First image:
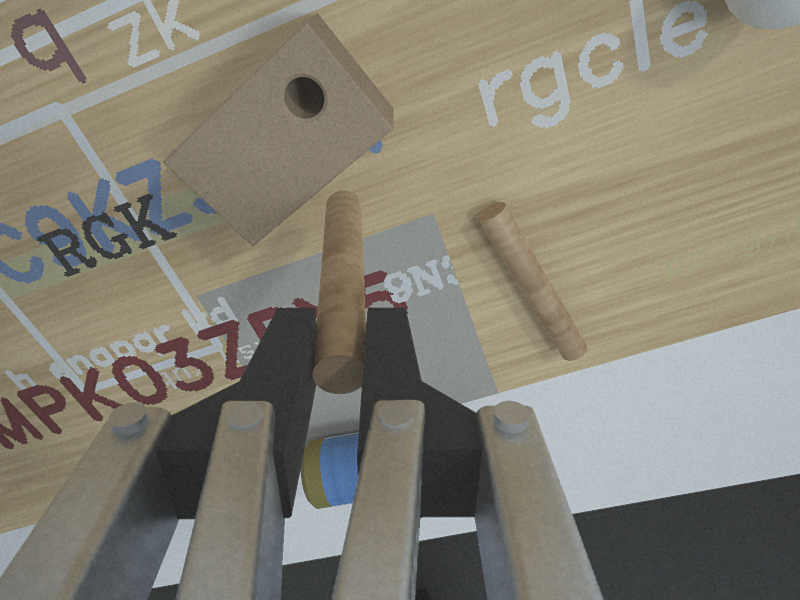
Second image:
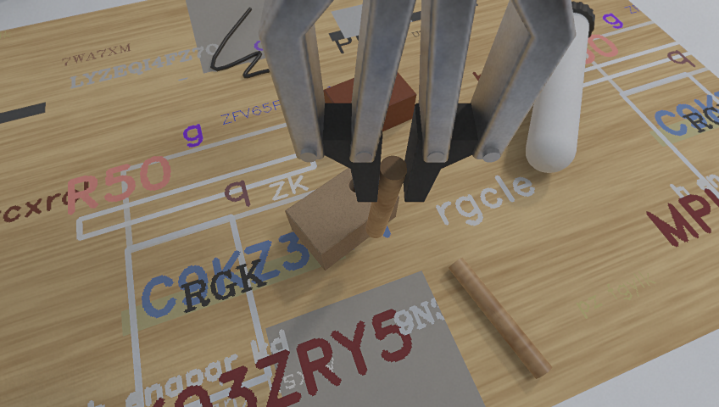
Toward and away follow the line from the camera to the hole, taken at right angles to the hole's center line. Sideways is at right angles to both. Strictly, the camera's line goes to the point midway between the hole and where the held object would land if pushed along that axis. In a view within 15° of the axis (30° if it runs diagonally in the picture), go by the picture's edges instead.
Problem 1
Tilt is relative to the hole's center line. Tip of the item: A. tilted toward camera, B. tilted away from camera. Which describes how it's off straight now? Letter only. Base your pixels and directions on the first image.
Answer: A

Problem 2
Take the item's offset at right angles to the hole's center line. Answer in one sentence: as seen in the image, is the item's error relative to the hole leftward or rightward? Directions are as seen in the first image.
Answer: Its error is rightward.

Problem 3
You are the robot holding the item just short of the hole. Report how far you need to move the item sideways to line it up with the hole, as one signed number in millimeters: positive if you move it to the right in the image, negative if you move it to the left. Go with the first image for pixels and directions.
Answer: -17.9 mm

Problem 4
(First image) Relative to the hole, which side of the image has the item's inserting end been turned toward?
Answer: Left

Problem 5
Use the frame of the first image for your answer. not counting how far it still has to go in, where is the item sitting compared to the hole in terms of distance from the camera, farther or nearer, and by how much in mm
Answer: farther, 21.0 mm

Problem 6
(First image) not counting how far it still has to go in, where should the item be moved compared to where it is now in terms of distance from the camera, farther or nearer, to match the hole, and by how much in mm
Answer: nearer, 21.0 mm
